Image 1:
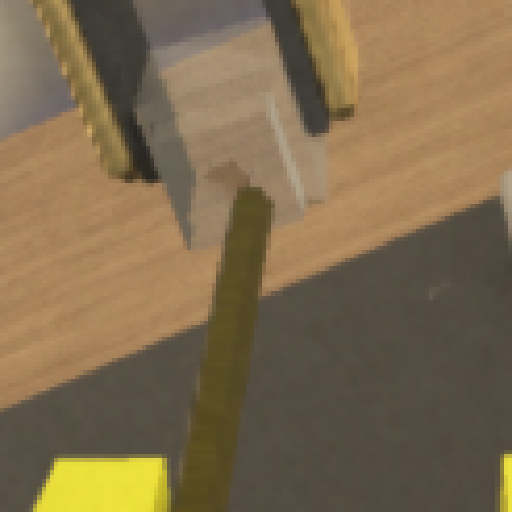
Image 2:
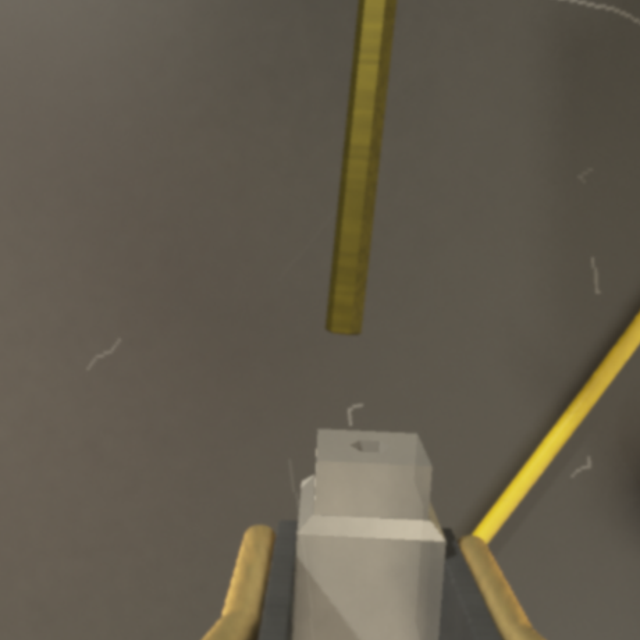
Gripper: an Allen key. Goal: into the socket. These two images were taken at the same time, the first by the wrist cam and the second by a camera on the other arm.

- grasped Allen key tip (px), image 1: (252, 204)
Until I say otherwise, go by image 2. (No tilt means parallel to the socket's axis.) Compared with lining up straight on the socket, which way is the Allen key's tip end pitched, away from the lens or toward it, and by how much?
Toward the lens, 2°
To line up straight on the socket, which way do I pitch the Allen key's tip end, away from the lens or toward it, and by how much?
Away from the lens, 2°
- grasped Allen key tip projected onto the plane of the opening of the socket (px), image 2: (336, 450)
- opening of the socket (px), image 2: (370, 446)
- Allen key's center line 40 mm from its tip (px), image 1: (202, 484)
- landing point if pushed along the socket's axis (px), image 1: (258, 151)
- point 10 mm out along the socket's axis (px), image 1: (221, 229)
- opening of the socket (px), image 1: (227, 183)
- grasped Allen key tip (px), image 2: (342, 333)
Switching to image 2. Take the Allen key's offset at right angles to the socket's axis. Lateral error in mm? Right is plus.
-3.4 mm
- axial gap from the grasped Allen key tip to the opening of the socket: 11.7 mm
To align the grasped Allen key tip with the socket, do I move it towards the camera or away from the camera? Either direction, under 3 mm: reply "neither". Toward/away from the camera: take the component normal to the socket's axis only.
neither
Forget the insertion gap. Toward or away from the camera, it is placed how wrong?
Too much toward the camera
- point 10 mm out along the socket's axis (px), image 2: (376, 348)
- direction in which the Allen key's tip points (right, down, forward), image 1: [0.01, -0.62, 0.78]
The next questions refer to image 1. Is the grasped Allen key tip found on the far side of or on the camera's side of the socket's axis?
camera's side
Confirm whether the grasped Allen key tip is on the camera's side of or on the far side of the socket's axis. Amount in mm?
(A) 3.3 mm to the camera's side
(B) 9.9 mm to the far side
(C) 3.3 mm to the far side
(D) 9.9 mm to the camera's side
A
